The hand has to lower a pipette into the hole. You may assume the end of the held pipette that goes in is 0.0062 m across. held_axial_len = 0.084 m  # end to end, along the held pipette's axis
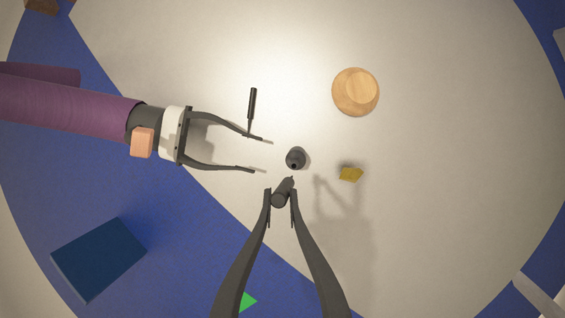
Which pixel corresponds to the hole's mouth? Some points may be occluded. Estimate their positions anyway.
(293, 166)
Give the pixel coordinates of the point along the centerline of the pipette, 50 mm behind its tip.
(285, 187)
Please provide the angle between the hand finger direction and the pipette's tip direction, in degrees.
25°
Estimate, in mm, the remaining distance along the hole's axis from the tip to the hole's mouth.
Can't tell exactly when looking along the axis: about 57 to 85 mm. A side view would help.
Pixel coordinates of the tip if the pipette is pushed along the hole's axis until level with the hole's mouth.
(295, 163)
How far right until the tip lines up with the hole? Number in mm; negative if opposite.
-2
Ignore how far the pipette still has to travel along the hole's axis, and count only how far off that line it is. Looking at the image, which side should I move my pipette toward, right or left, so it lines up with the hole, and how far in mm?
Left, 2 mm
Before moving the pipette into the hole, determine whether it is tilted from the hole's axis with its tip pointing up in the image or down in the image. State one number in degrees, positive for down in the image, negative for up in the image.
4
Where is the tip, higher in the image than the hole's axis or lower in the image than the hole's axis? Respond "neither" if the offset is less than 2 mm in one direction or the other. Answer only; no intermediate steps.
higher
